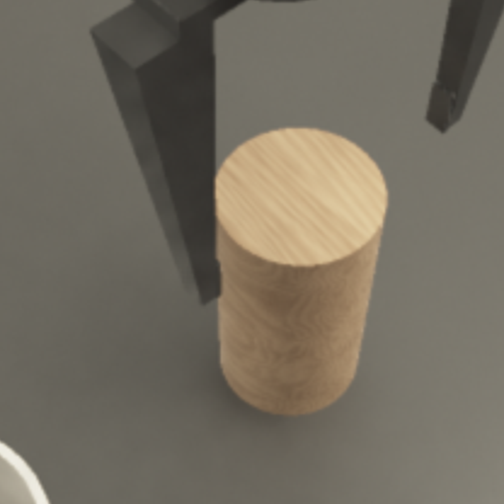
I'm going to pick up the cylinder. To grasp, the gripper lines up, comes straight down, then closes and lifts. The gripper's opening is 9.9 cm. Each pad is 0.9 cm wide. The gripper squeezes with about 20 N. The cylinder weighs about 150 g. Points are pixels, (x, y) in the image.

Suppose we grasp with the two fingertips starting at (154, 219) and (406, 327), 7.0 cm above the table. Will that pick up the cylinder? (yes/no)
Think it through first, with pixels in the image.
Way in: clear.
The fingers overlap it by 3.1 cm from their tips.
Width at the pads: 5.4 cm
Once gripped, the pads press on it about 10° from head-on.
Weight: about 150 g
Center of mass: (293, 284), 1.0 cm horizontally from the middle of where it's gripped
The pads can hold that.
Answer: yes
